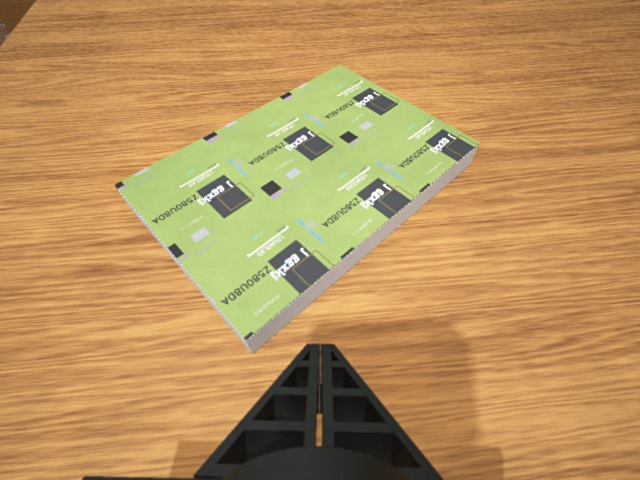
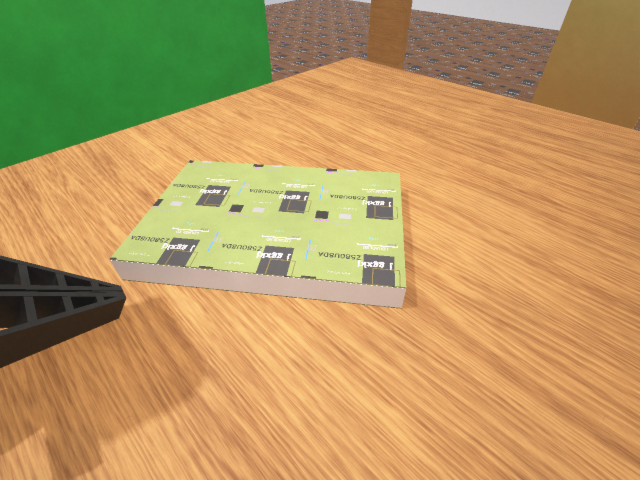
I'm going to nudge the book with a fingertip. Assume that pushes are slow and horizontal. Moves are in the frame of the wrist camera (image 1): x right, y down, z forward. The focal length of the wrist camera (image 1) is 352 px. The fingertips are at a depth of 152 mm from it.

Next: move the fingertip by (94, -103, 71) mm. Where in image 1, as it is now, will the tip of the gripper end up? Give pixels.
(468, 157)

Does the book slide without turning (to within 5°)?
Yes
